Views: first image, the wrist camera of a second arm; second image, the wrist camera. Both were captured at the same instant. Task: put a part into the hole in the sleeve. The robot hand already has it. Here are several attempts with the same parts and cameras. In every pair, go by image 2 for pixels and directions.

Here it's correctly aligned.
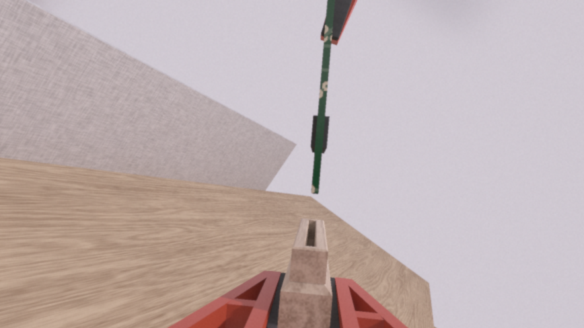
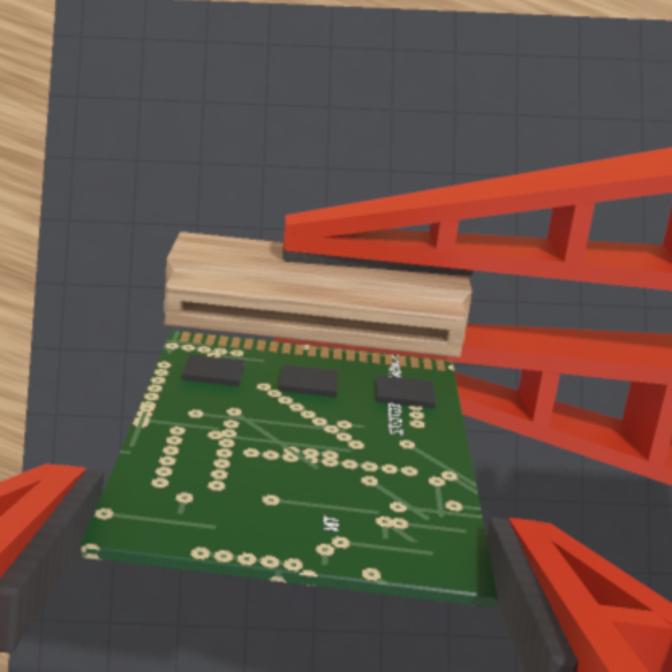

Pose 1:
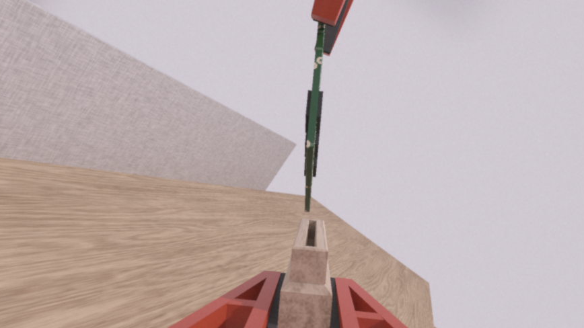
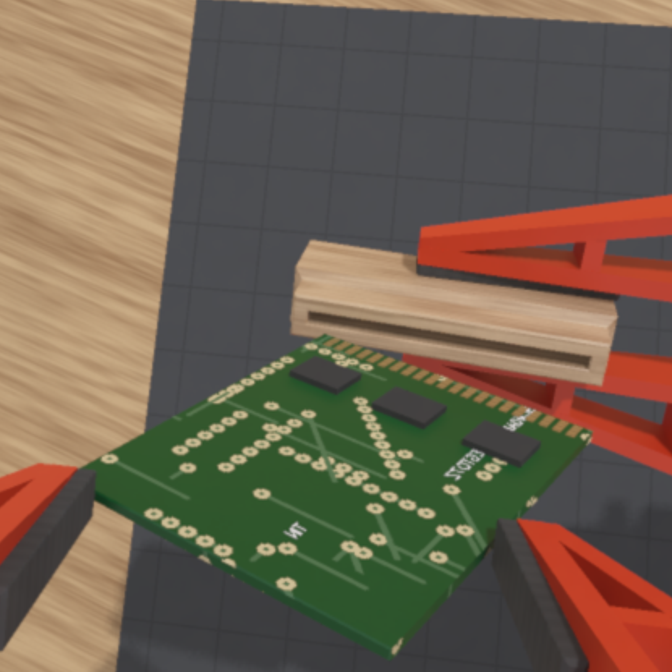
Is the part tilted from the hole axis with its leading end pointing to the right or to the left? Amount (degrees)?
right, 24 deg

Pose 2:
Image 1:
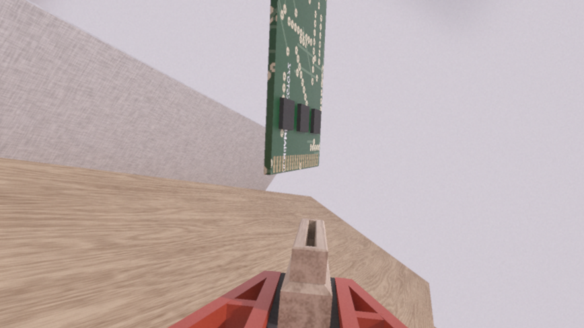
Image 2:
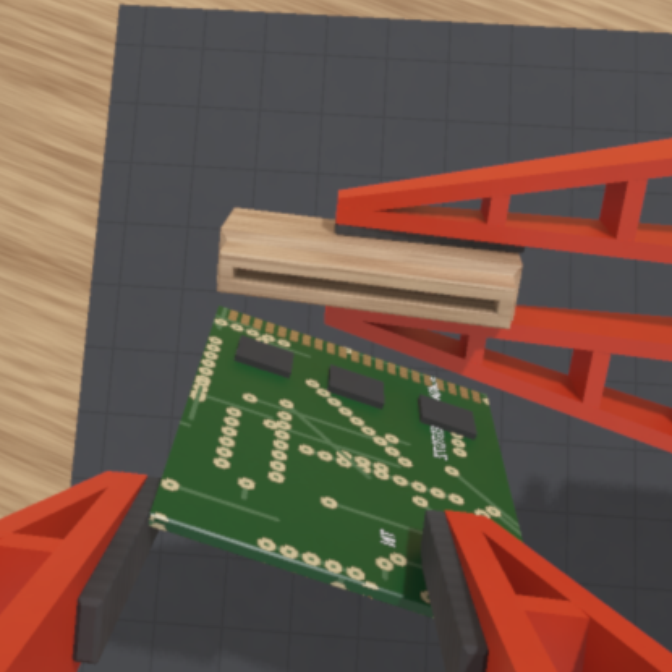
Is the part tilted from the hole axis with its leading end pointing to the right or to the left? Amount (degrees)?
left, 3 deg

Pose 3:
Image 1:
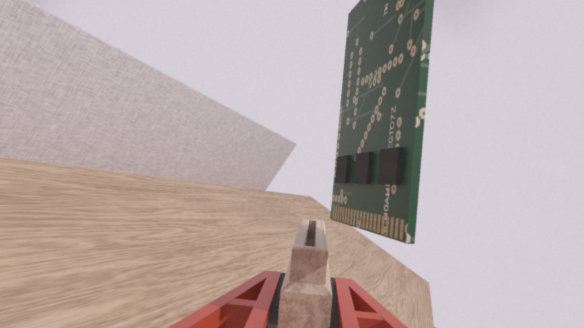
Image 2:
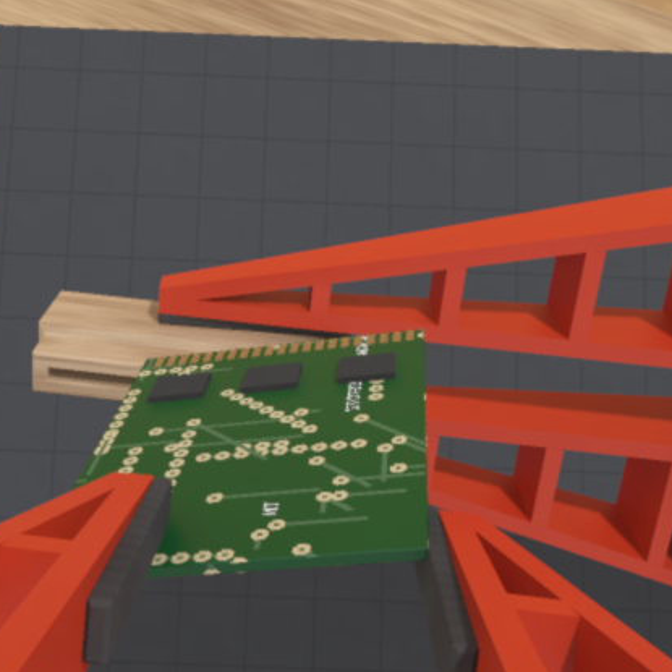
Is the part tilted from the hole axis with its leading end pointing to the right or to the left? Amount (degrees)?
right, 3 deg

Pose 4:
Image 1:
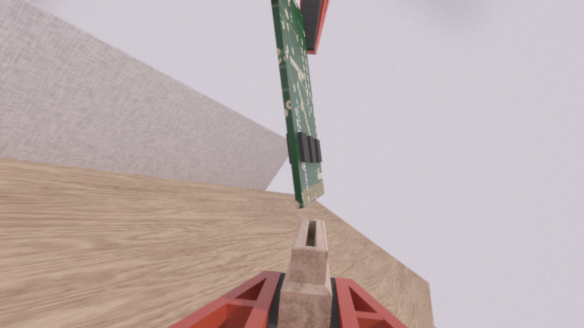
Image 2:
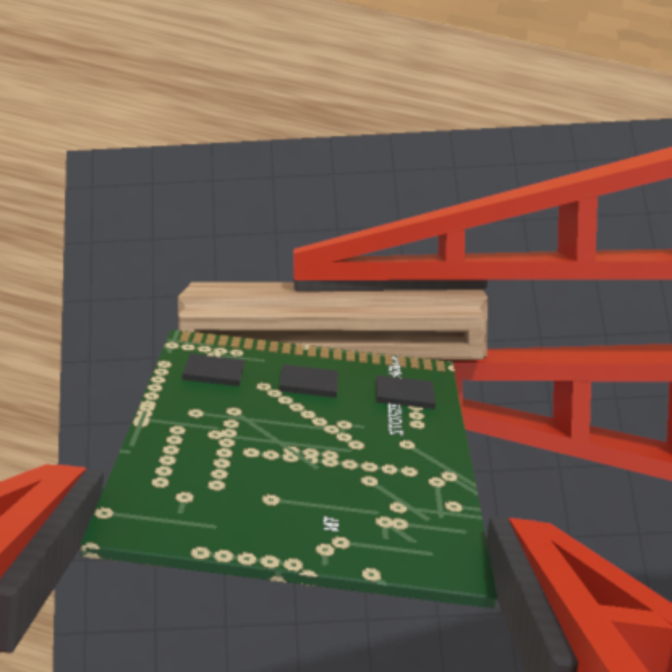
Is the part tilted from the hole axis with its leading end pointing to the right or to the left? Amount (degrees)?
0 deg
